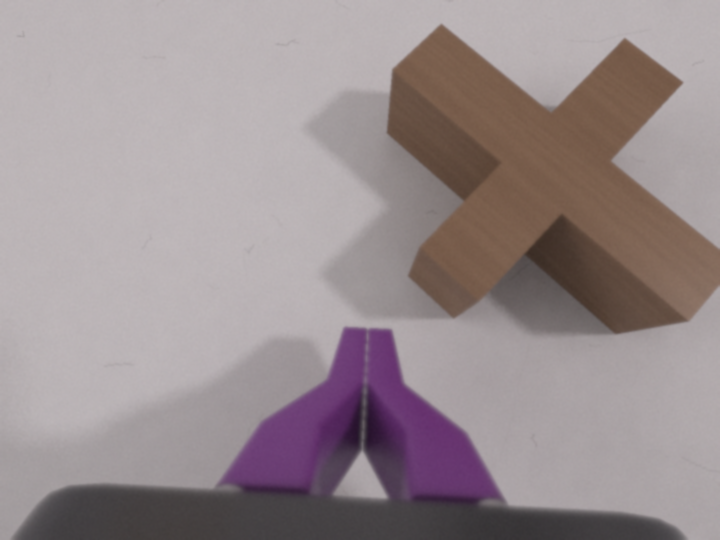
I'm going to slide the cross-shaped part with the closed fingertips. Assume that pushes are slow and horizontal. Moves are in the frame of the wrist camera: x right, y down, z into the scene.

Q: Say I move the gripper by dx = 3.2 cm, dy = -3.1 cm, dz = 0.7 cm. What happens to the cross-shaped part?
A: It slides along with almost no turn.

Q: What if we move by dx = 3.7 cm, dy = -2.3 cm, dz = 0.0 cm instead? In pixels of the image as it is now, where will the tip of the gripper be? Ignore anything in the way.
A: (516, 268)
